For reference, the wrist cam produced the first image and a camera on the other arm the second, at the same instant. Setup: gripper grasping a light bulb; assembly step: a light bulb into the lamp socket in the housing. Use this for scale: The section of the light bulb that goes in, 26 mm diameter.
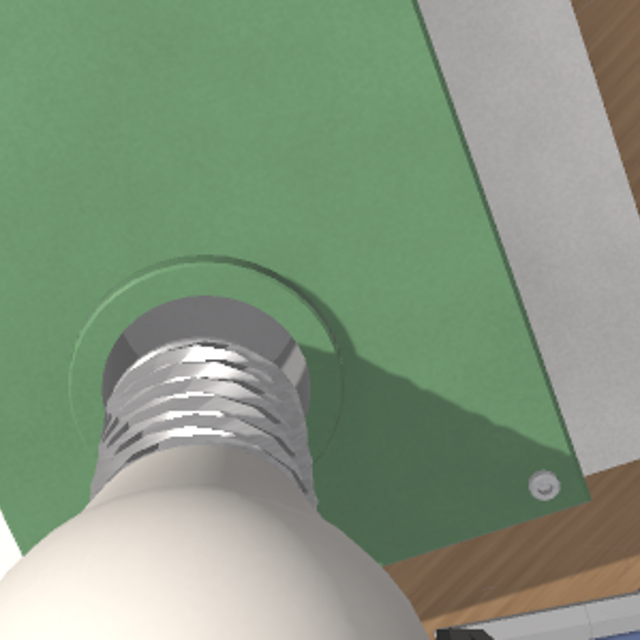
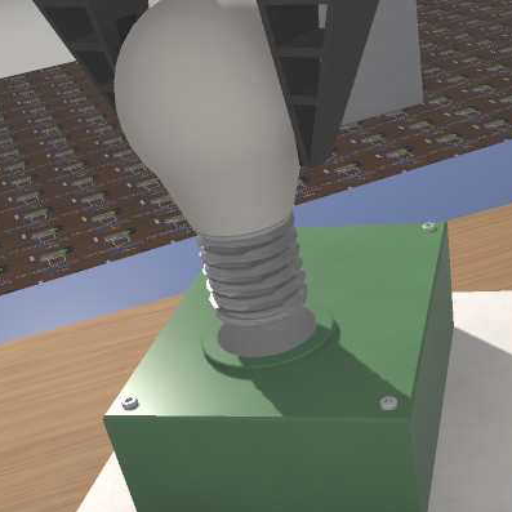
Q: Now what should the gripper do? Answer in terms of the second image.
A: It's lined up and straight, so push it straight in.
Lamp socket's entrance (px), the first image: (206, 391)
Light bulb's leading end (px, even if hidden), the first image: (204, 424)
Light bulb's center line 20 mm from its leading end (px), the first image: (202, 518)
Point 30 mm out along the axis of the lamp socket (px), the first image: (202, 529)
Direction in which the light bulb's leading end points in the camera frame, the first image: [0.02, -0.27, 0.96]
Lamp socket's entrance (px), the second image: (267, 328)
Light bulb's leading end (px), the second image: (261, 303)
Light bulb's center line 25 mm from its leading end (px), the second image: (242, 216)
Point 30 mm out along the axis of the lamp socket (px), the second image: (245, 227)
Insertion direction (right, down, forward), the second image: [0.13, 0.81, 0.57]
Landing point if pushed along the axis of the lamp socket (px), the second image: (266, 329)
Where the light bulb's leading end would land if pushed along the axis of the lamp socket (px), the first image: (205, 392)
